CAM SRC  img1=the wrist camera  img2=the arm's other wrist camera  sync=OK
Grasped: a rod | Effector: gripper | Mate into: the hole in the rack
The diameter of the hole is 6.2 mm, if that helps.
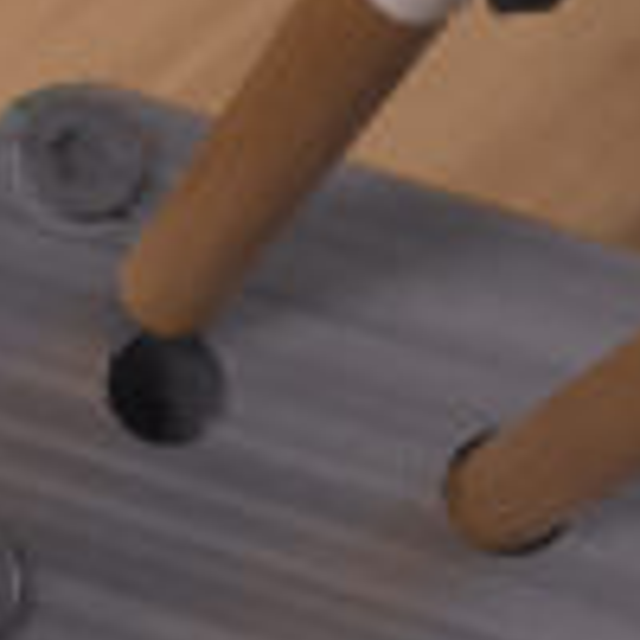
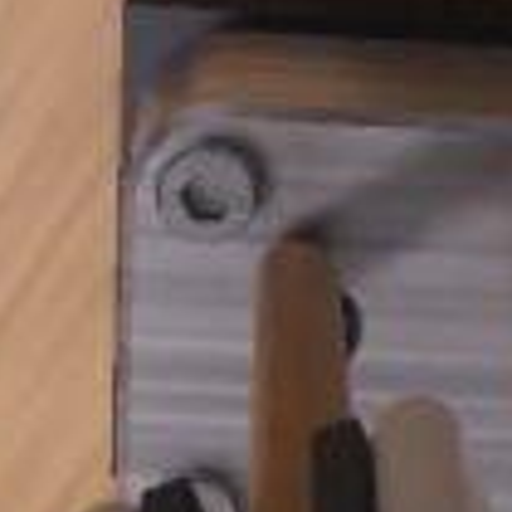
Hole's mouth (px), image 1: [168, 384]
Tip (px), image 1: [174, 285]
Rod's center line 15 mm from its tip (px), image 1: [259, 166]
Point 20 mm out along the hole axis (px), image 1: [277, 264]
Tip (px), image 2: [296, 281]
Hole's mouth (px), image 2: [315, 329]
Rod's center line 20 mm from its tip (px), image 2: [300, 375]
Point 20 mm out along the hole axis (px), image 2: [321, 447]
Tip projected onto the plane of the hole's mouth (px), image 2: [296, 268]
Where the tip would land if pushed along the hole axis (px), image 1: [162, 299]
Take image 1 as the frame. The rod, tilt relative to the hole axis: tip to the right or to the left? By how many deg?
1 deg left
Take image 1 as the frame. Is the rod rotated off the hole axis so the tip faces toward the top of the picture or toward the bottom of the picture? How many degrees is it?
4 deg down
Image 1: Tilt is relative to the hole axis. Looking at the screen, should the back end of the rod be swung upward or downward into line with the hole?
downward
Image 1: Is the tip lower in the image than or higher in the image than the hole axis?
Higher
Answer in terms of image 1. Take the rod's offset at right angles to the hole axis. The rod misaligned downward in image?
No
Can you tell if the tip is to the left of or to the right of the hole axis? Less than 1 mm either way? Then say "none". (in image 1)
none
